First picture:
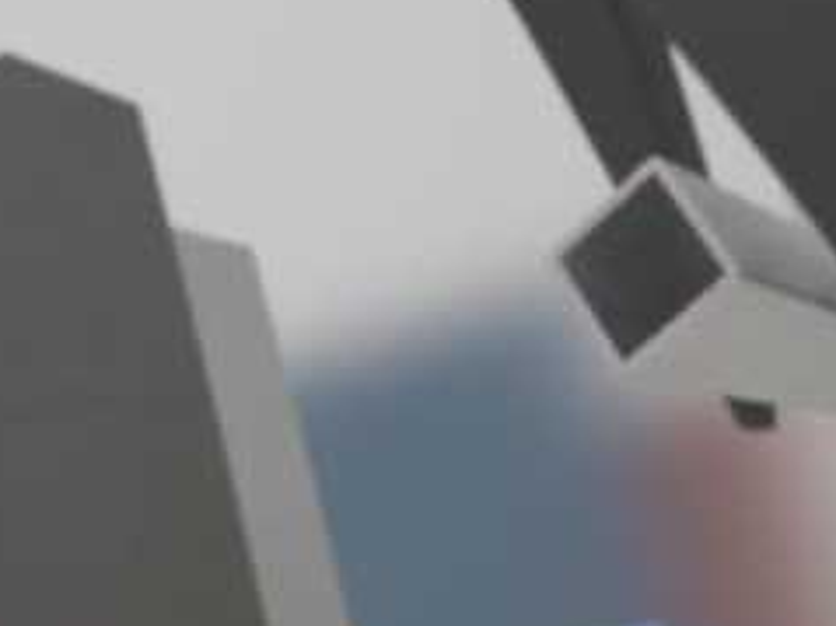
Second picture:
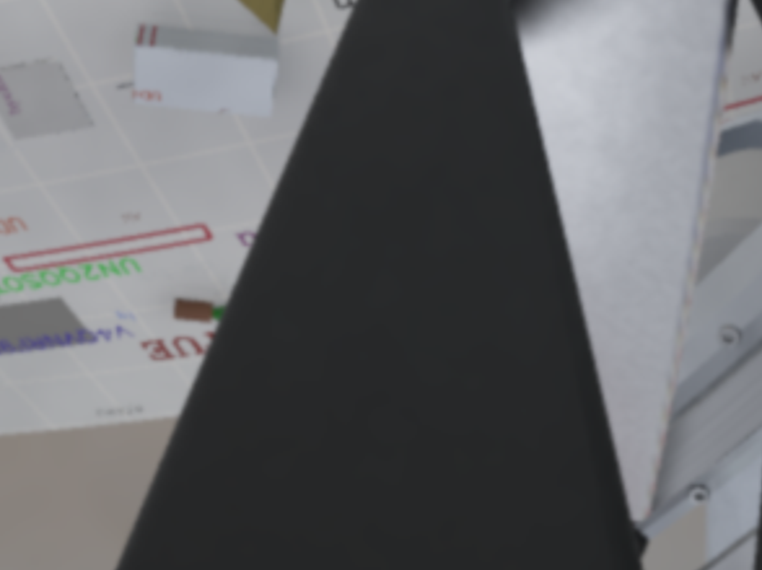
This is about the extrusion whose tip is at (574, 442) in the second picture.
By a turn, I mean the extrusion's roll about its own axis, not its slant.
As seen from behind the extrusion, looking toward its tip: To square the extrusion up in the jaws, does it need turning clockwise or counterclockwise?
Counterclockwise
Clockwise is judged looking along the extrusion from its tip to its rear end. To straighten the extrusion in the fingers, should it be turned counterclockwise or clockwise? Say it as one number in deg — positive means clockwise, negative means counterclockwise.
18
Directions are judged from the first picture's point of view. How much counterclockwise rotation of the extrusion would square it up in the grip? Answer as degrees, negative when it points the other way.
-18
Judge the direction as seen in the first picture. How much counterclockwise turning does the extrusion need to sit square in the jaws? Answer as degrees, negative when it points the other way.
-18
